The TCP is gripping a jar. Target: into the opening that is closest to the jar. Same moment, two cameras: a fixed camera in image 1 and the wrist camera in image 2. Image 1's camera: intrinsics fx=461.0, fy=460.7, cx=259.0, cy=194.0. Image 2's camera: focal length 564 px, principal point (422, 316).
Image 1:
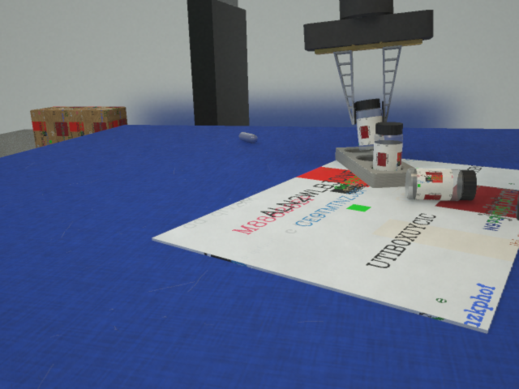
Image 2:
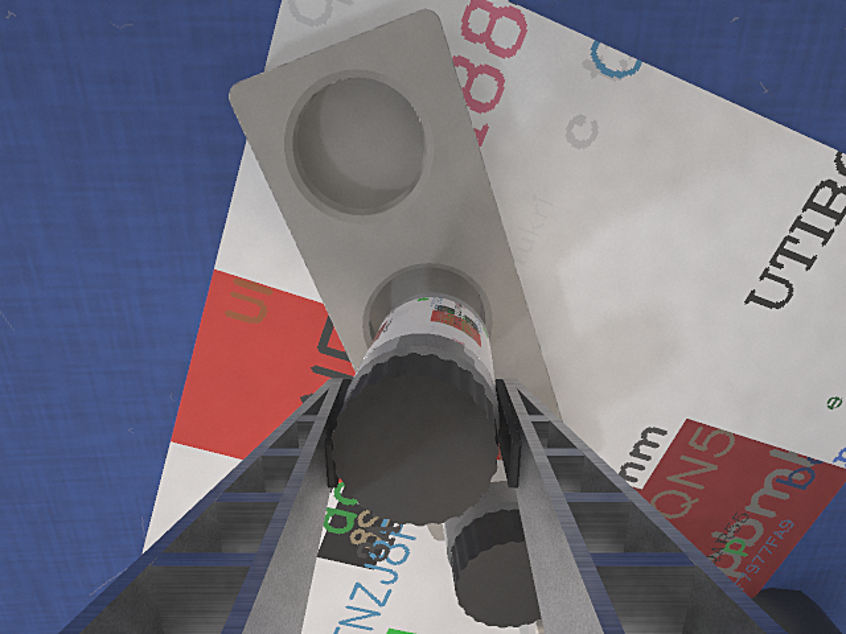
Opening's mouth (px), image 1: (371, 157)
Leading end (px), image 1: (372, 149)
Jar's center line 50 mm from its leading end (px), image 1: (368, 112)
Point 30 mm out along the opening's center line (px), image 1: (372, 135)
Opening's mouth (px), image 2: (428, 325)
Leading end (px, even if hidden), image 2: (433, 345)
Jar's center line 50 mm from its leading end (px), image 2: (420, 416)
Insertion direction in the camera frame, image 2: [-0.07, -0.39, 0.92]
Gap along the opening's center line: 11.4 mm
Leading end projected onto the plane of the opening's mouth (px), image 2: (430, 330)
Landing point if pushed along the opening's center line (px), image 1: (371, 158)

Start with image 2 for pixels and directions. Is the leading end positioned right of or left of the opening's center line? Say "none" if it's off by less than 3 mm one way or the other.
none

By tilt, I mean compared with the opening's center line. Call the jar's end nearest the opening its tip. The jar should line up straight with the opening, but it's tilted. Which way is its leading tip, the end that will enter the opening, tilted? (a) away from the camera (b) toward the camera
a

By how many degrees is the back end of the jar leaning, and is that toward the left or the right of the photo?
7°, toward the left.

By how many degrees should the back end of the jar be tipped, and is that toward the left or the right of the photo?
7°, toward the right.

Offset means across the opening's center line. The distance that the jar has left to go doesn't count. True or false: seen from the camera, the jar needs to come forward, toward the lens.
True

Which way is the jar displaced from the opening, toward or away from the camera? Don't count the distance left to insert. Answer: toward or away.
away

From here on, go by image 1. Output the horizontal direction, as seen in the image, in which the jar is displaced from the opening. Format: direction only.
right

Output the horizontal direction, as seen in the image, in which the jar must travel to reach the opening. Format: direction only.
left

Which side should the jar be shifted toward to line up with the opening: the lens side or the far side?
the far side
